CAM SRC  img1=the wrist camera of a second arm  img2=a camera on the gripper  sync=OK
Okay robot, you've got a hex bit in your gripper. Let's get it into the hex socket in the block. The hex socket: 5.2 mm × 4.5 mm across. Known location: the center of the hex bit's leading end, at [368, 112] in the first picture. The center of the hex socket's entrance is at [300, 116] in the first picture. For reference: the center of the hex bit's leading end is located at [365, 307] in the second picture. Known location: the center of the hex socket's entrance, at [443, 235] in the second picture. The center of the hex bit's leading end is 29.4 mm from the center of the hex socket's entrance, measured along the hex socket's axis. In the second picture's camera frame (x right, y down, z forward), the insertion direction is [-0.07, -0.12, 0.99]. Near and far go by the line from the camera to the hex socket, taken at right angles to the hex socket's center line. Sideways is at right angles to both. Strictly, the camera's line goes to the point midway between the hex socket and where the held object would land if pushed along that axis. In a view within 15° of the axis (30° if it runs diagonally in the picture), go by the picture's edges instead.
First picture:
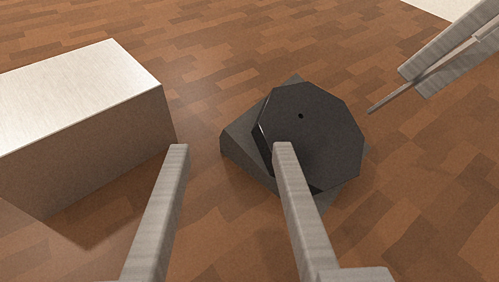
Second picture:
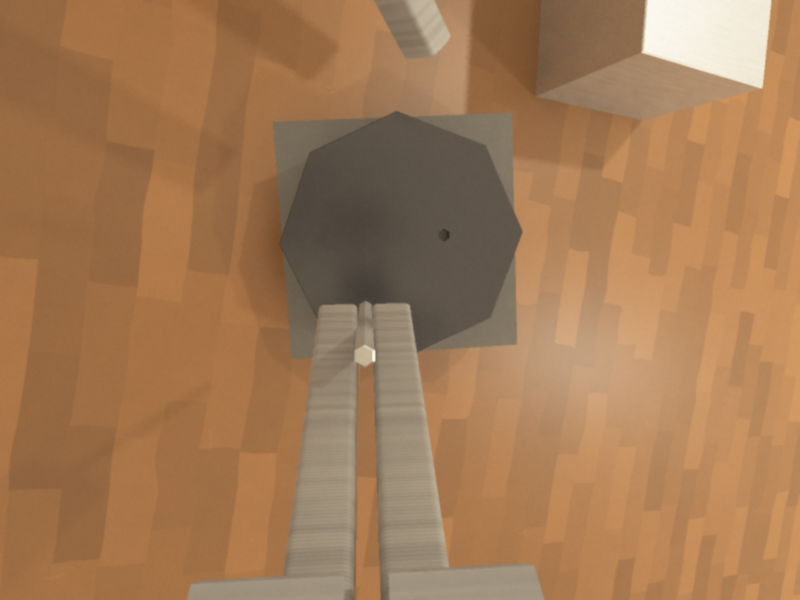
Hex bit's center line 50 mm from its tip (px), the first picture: [430, 70]
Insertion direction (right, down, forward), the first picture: [-0.31, 0.39, 0.86]
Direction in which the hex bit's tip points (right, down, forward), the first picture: [-0.31, 0.39, 0.86]
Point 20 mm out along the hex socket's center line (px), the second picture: [452, 234]
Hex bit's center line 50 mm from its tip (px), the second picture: [364, 333]
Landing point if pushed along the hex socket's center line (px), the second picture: [365, 297]
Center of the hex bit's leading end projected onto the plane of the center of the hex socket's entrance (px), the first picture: [343, 129]
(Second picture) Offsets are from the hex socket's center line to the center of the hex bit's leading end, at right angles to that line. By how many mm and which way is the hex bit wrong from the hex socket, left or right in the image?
32.1 mm left
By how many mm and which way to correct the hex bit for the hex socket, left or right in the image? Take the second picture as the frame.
32.1 mm right
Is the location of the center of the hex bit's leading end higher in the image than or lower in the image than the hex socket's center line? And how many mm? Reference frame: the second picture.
Lower, 25.6 mm
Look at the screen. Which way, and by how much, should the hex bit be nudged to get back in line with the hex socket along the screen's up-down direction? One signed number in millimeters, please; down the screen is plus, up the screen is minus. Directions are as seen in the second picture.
-25.6 mm
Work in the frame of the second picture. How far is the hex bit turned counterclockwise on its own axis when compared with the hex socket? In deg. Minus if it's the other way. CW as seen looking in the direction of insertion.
-2
